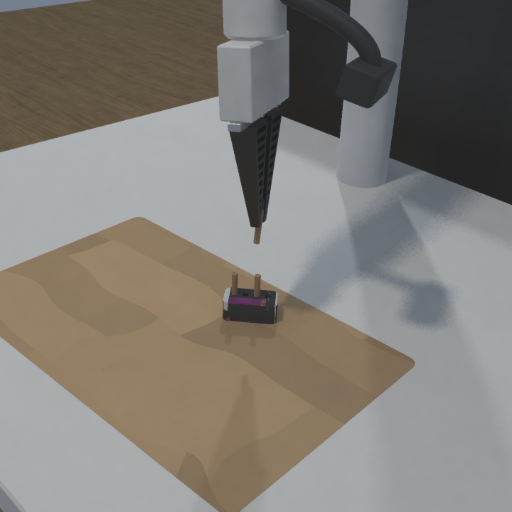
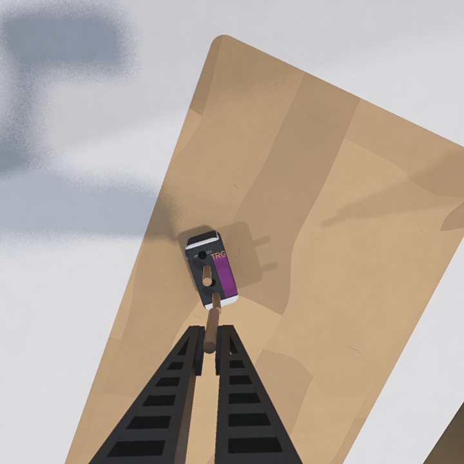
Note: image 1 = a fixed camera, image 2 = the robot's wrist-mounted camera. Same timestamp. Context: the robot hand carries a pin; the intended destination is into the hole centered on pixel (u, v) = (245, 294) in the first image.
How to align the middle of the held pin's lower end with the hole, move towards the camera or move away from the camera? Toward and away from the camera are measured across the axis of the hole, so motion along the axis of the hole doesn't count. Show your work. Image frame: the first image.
The first image: leading end at (256, 242), hole at (245, 294)
The second image: leading end at (214, 312), hole at (211, 282)
Let g be the gap along the axis, d the offset away from the first image's camera, and s the offset to the right in the first image
s ≈ 7.1 mm
In the first image it looks 42.6 mm out along the axis: 0.83 g + 0.55 d = 42.6
In the second image it looks 0.5 mm across the axis (right is positive): -0.95 d - 0.31 s = 0.5
Solving: g = 53.2 mm, d = -2.8 mm
So: Away

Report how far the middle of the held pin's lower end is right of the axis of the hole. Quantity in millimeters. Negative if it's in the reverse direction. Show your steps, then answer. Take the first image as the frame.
Leading end at (256, 242), hole at (245, 294)
Gap along the axis ≈ 53.0 mm
Pushed straight in, it lands at (253, 296)
Its miss has a component of 8.3 px right
Scale that way ≈ 1.16 px/mm
Offset = 8.3 / 1.16 = 7.2 mm
So: 7.2

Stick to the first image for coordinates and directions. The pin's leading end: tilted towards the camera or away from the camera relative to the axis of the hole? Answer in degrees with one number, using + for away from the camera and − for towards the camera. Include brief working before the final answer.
Leading end at (256, 242)
10 mm back along its center line: (257, 231)
If it were straight, that would be at (256, 232)
The difference has a component of 0.4 px away from the camera
At about 0.59 px/mm, that's 0.4 / 0.59 = 0.7 mm
Its tail end leans asin(0.7 / 10) = 4° that way, so its leading end points towards the camera
So: -4
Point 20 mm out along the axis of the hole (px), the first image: (246, 274)
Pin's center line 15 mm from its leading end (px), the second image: (211, 328)
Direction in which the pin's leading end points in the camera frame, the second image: [-0.01, -0.16, 0.99]
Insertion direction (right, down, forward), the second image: [-0.10, -0.21, 0.97]
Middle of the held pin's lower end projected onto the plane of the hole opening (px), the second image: (211, 271)
